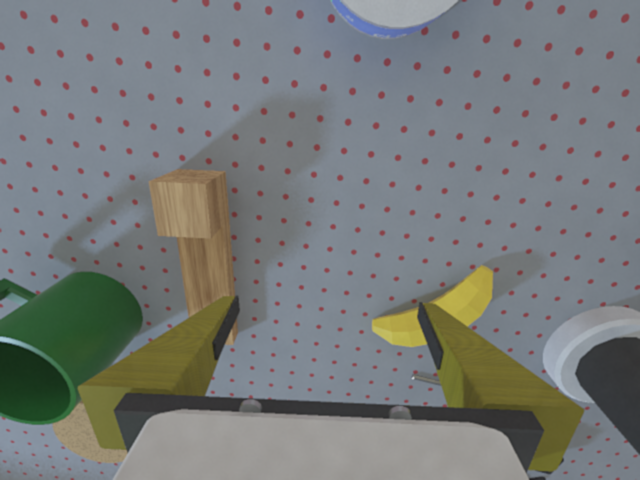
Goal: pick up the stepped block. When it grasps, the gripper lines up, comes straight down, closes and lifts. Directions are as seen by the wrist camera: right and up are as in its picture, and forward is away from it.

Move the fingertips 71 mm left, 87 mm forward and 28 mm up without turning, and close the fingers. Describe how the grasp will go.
A finger hits the stepped block on the way in.
